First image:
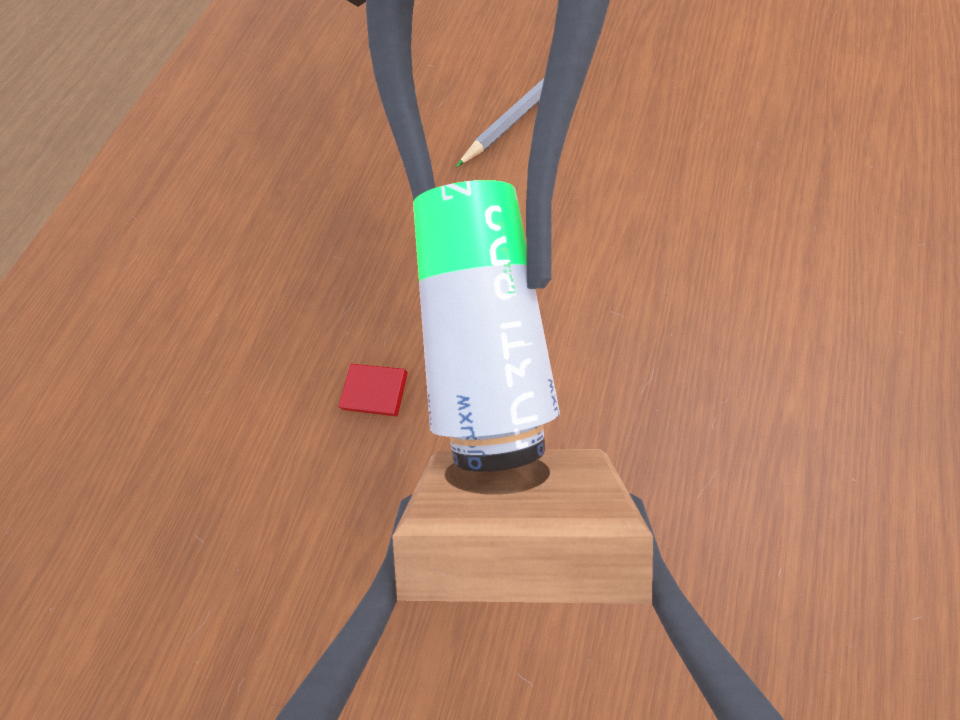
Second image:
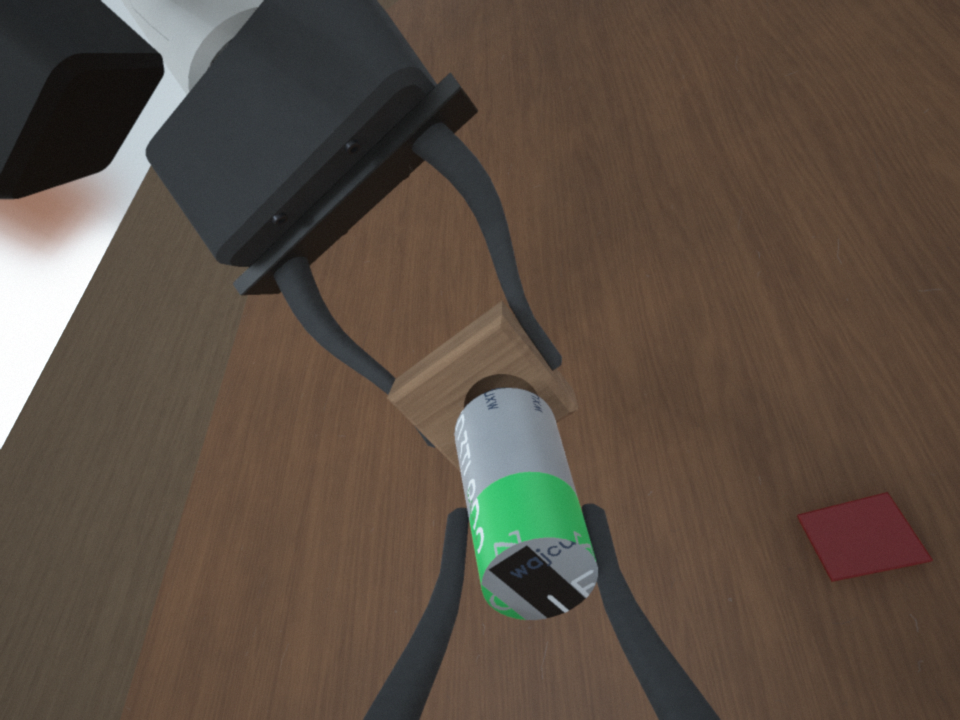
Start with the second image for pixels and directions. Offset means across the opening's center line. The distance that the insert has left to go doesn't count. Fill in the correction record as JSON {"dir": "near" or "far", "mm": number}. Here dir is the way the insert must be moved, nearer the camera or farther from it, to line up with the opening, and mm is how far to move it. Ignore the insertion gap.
{"dir": "near", "mm": 1.1}

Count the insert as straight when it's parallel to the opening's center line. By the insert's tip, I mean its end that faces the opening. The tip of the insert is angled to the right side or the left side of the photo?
It is angled to the left side.

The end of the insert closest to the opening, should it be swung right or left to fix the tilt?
It should be swung right.

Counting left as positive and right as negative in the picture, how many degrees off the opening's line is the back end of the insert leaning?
-7°
